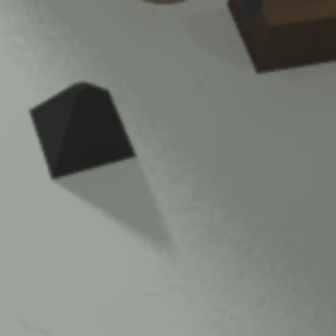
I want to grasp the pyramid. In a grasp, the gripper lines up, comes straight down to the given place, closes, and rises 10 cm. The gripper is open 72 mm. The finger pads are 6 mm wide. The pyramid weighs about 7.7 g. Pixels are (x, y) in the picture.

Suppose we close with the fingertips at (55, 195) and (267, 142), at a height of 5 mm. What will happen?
The fingers miss it, and close on air.
